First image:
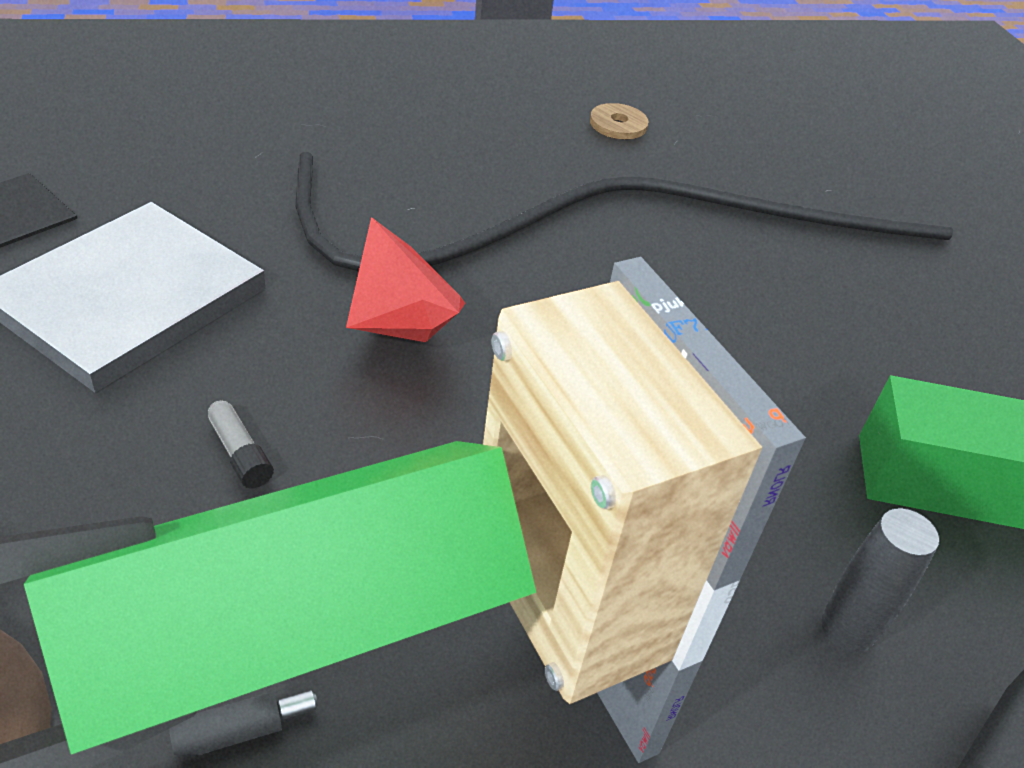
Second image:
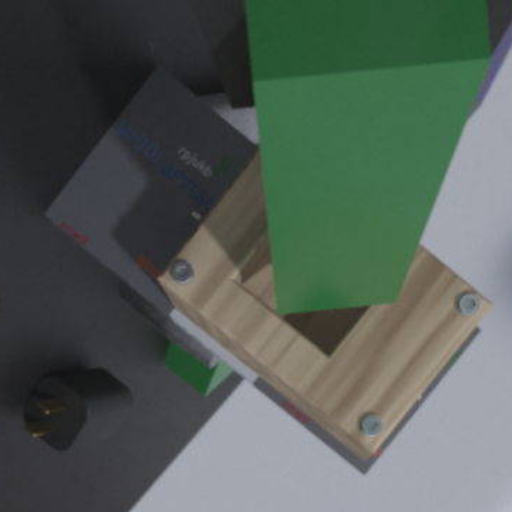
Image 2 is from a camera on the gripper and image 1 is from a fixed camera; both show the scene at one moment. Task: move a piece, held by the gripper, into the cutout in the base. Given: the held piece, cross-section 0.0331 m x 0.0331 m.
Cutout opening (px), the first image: [523, 520]
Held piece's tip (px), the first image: [494, 512]
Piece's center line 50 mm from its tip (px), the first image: [283, 577]
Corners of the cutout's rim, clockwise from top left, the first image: [497, 419], [569, 531], [548, 620], [485, 512]
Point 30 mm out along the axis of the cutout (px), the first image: [403, 561]
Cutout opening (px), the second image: [319, 268]
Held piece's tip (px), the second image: [330, 249]
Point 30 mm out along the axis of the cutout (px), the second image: [321, 225]
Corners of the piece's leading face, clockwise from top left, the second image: [265, 195], [384, 184], [396, 302], [277, 314]
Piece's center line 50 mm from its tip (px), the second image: [341, 144]
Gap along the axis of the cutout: 5.4 mm
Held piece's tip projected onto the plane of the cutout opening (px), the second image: [330, 256]
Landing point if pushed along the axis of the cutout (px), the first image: [514, 505]
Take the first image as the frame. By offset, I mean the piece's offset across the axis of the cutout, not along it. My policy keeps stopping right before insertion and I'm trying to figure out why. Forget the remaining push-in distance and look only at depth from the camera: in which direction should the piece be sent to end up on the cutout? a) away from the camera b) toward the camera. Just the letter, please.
b
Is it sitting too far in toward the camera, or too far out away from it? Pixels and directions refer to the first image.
Too far out away from it
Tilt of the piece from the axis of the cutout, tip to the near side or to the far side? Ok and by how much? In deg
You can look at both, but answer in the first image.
Near side, 3 deg
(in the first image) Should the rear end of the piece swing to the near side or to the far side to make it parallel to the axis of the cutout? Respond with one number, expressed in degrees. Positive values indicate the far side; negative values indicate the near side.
-3
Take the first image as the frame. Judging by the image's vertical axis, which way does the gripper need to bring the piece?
Down
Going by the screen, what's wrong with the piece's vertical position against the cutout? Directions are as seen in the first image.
It's high
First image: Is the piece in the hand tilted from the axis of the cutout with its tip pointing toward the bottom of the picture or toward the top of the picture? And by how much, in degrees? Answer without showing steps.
Down, 1 deg
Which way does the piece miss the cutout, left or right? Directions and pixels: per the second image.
right
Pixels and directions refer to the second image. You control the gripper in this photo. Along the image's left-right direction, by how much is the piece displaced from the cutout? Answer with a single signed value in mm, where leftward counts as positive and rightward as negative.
-2.9 mm
